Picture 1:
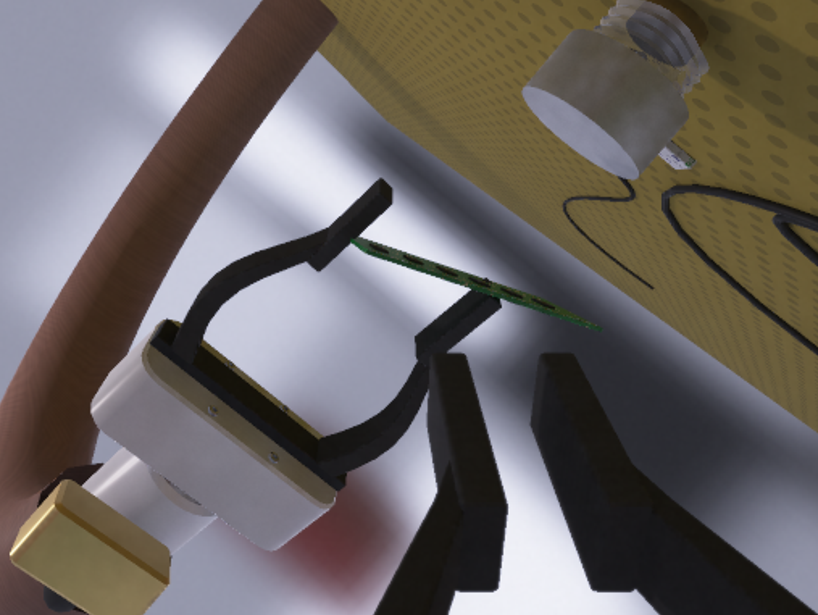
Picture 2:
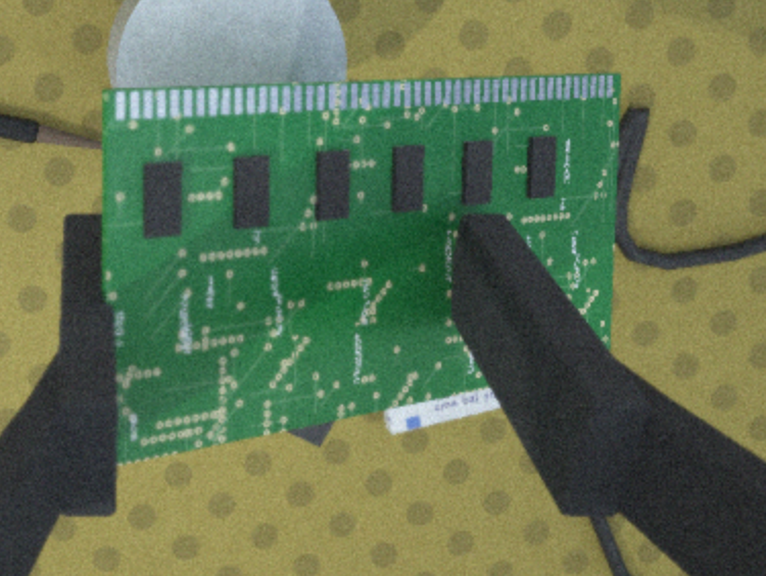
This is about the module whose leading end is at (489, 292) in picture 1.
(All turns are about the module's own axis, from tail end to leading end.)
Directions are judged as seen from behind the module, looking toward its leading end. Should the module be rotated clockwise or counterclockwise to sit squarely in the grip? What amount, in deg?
Counterclockwise, 23°
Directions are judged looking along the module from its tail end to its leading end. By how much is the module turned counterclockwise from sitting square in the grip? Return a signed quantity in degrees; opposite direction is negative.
-23
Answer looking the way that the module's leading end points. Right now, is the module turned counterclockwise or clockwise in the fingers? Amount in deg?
Clockwise, 23°
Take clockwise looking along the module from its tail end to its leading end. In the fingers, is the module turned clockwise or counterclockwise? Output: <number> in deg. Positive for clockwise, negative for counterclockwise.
23
